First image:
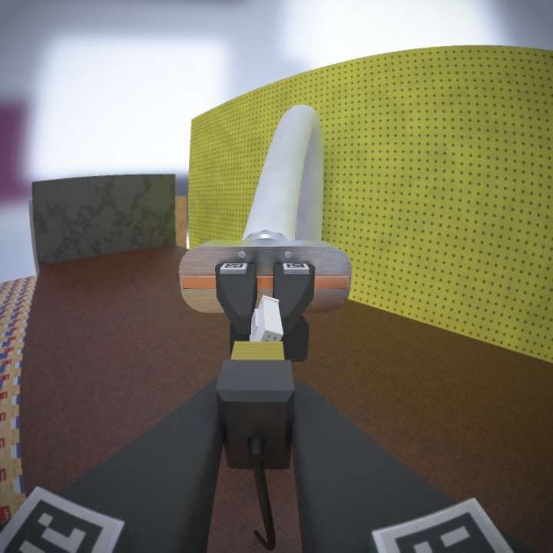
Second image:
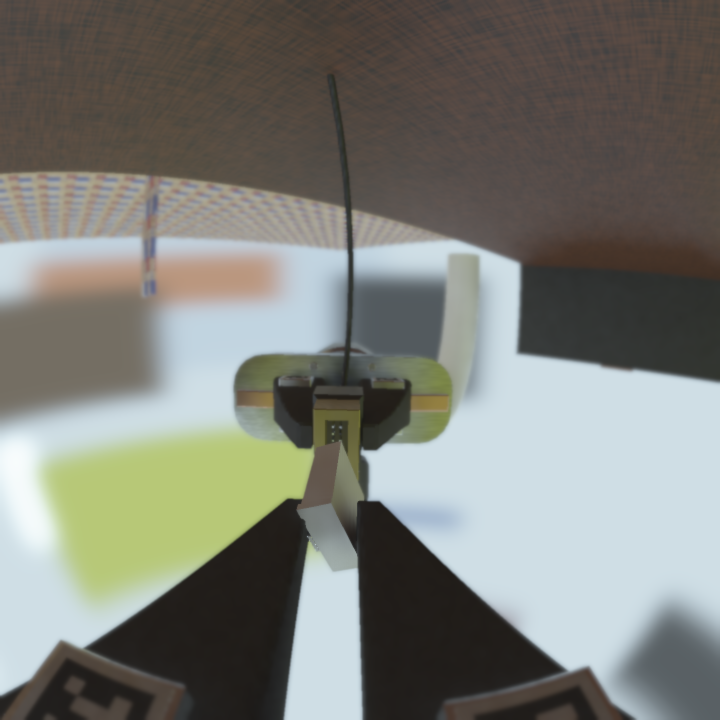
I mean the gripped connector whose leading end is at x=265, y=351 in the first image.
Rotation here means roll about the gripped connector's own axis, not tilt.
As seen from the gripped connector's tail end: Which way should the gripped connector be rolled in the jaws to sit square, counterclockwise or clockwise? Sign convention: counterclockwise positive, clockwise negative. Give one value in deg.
-20

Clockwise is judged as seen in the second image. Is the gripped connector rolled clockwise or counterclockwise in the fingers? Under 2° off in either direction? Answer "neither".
counterclockwise

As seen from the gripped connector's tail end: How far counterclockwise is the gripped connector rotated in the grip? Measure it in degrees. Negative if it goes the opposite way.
20
